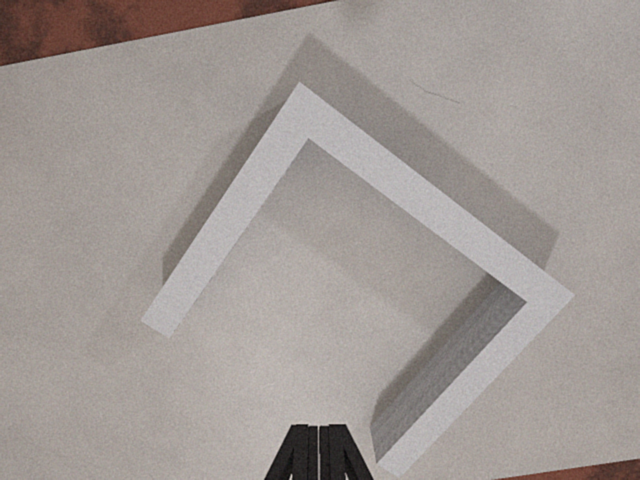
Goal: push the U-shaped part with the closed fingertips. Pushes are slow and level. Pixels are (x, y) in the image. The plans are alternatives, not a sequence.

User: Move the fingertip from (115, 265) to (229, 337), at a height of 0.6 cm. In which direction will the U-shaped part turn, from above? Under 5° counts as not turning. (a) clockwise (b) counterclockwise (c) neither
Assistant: b

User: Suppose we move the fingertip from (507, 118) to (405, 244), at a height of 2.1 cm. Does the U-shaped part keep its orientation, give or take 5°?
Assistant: Yes

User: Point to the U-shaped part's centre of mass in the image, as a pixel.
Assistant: (376, 268)
